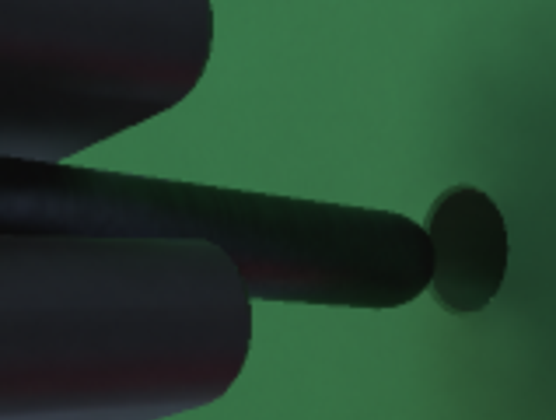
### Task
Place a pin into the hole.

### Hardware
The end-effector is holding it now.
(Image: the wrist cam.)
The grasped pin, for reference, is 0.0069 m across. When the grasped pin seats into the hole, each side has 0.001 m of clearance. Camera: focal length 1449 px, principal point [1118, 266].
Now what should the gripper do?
Tilt the pin's tail end 5.3 degrees down in the image, pivoting on its tip. Move the pin 1.1 mm up in the image and 2.0 mm closer to the camera. Then push it straight in.
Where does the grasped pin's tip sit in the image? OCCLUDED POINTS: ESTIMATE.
[425, 264]
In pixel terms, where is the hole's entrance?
[462, 250]
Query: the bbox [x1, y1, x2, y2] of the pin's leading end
[410, 242, 439, 286]
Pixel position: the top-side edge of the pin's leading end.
[427, 242]
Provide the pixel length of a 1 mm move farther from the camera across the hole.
9.5
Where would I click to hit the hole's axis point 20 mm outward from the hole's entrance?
[171, 244]
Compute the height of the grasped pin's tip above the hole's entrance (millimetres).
1.5 mm
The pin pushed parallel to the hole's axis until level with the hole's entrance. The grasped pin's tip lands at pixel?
[443, 264]
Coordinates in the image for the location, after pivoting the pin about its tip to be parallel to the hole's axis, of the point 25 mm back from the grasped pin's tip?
[29, 261]
